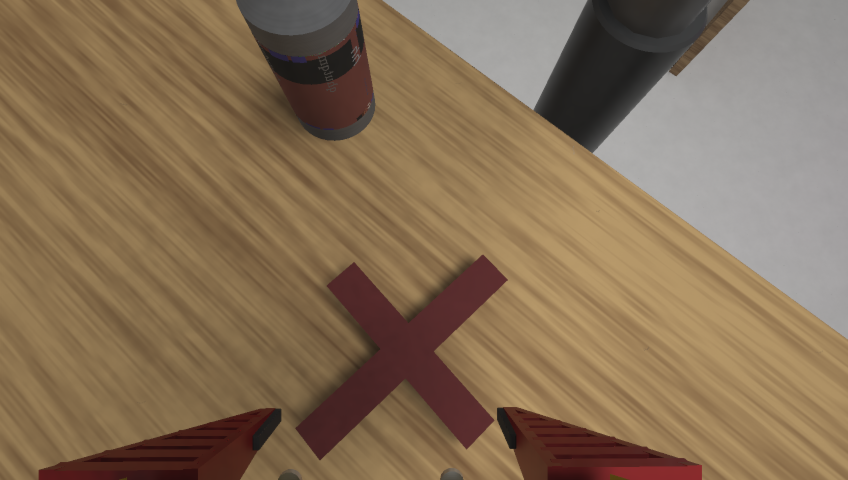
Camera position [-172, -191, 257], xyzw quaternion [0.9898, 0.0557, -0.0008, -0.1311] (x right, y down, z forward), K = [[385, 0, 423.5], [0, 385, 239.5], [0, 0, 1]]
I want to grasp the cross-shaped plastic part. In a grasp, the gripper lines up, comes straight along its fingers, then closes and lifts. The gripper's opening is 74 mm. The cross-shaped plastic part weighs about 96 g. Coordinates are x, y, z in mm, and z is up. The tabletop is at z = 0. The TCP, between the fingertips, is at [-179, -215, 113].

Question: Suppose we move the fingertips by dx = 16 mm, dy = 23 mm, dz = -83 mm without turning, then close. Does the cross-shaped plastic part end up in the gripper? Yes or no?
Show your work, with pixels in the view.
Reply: Open fingertips: [368, 347] and [498, 347]
Their height above the table: 30 mm
Way in: clear.
Between the pads: nothing. They close 11 mm short of it.
Answer: No

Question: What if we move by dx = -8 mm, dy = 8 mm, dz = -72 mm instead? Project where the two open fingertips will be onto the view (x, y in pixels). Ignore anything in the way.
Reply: [317, 372] and [456, 372]

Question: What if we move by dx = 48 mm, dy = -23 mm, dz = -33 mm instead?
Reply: [414, 473] and [594, 472]
